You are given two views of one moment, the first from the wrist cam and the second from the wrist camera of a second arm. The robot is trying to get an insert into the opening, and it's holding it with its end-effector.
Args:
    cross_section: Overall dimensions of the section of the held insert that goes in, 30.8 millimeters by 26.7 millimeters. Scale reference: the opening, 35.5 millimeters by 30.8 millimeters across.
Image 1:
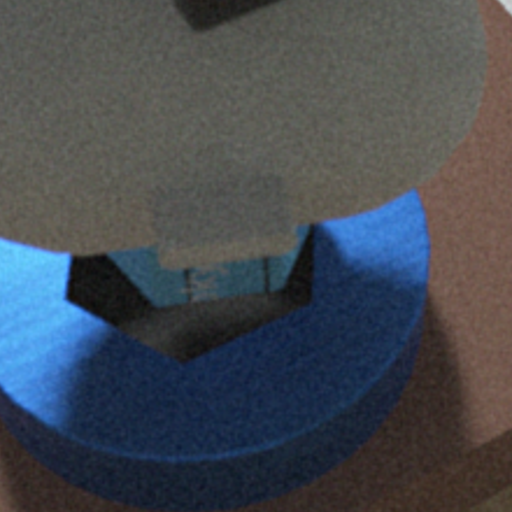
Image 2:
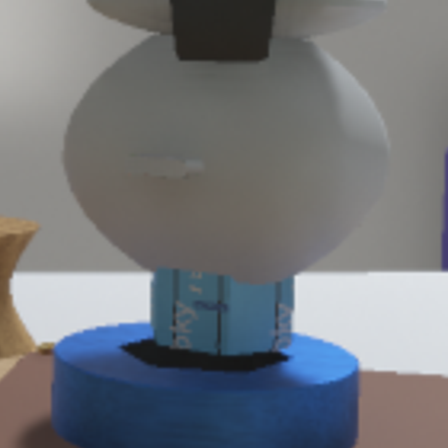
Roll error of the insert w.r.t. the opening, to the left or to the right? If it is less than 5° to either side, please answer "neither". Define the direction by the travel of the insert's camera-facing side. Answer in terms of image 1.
Left

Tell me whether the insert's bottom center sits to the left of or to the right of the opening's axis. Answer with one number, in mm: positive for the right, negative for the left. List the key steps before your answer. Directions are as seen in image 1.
Bottom at (205, 214), opening at (192, 242)
Gap along the axis ≈ 2.7 mm
Pushed straight in, it lands at (206, 226)
Its miss has a component of 15.6 px to the right
Scale that way ≈ 7.89 px/mm
Offset = 15.6 / 7.89 = 2.0 mm
=> 2.0

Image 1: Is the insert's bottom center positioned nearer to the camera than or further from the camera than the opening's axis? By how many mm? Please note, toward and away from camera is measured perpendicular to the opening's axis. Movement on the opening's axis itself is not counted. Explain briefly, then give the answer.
Image 1: bottom at (205, 214), opening at (192, 242)
Image 2: bottom at (218, 338), opening at (204, 352)
Let g be the gap along the axis, d the offset away from image 1's camera, and s the offset to the right in image 1
s ≈ 2.0 mm
In image 1 it looks 3.3 mm out along the axis: 0.58 g + 0.82 d - 0.01 s = 3.3
In image 2 it looks 2.9 mm out along the axis: 0.98 g + 0.2 d - 0.1 s = 2.9
Solving: g = 2.7 mm, d = 2.1 mm
=> 2.1 mm further

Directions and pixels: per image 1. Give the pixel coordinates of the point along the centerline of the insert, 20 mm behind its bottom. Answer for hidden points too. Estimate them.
(195, 111)

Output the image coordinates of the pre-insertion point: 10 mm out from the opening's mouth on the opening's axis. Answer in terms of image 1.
(186, 194)

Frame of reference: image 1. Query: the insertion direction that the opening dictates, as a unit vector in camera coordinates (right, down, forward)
[0.00, 0.59, 0.81]

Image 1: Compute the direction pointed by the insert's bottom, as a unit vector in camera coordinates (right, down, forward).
[-0.01, 0.59, 0.81]

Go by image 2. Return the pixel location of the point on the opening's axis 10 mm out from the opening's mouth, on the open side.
(206, 302)

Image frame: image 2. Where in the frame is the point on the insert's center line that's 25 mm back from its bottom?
(223, 213)

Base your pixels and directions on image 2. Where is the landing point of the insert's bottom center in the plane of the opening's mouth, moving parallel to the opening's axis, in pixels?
(218, 351)
